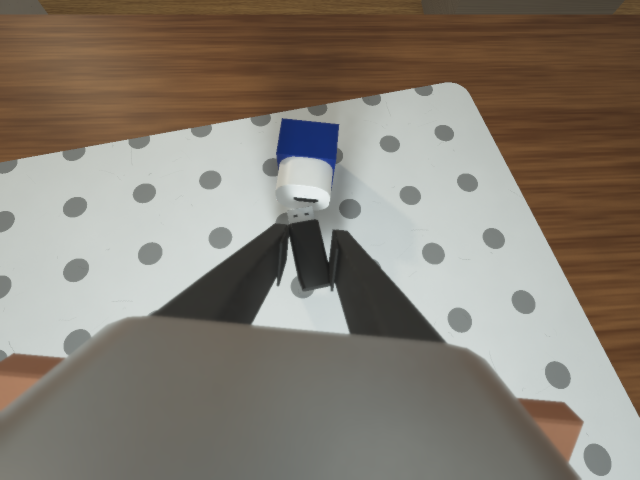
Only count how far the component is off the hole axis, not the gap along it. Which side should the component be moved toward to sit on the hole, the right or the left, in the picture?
right
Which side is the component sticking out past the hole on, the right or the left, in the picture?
left
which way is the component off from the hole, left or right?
left
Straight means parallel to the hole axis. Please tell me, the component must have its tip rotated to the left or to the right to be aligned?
To the right.
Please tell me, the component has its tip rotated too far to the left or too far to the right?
Too far to the left.
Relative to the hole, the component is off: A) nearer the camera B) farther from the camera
A
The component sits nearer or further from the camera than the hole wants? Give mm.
Nearer, 2.4 mm.
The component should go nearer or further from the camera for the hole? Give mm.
Further, 2.4 mm.
